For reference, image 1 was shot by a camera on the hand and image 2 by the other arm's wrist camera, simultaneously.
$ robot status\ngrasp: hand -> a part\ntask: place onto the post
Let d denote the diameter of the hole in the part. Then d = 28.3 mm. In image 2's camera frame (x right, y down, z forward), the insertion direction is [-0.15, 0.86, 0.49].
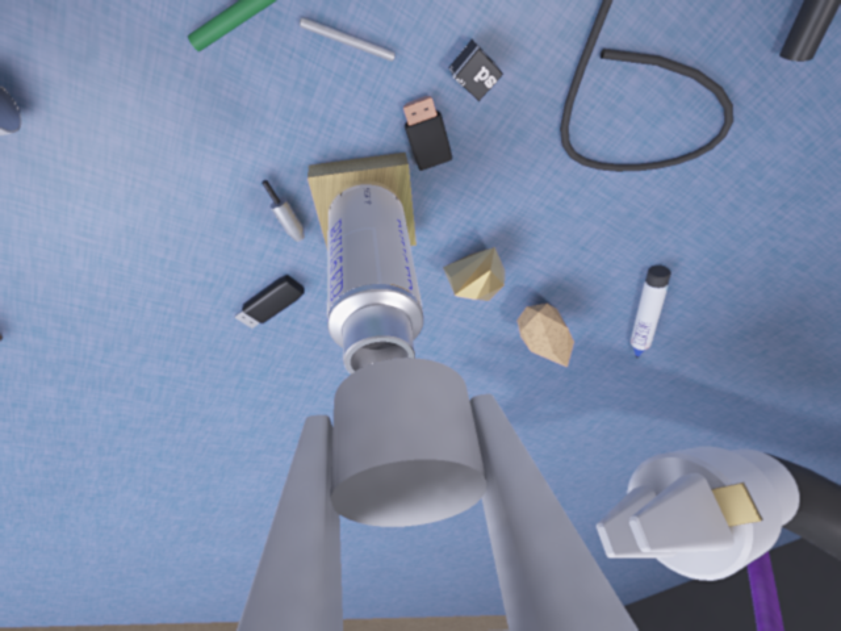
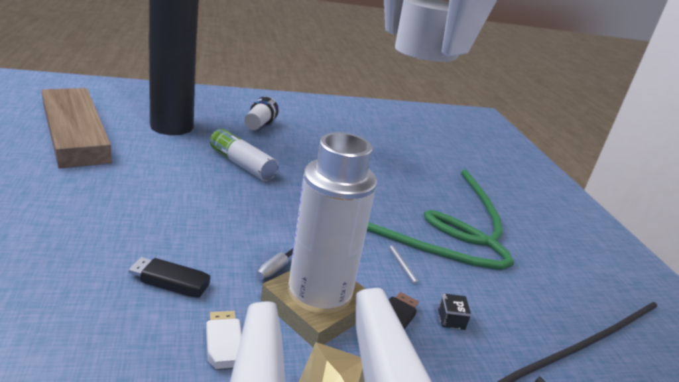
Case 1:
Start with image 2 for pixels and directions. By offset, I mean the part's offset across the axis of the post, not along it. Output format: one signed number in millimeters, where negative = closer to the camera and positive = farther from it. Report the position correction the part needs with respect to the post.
-29.4
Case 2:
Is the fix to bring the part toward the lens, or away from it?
Toward the lens, 29.4 mm.
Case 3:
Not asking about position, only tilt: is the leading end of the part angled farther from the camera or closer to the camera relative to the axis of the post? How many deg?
closer, 1 degree
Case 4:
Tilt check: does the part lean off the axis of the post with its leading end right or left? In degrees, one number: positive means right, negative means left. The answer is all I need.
1
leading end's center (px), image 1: [401, 399]
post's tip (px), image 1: [379, 361]
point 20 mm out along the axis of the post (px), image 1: [384, 404]
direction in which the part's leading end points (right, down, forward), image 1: [-0.10, -0.71, 0.69]
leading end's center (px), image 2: [425, 52]
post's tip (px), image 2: [346, 143]
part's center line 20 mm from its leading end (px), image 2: [434, 13]
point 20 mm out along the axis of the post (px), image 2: [352, 107]
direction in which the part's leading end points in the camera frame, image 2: [-0.13, 0.87, 0.47]
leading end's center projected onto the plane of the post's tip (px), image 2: [406, 133]
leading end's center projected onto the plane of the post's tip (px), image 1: [385, 276]
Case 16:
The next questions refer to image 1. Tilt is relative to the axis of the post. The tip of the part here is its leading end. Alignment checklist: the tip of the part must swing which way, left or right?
left
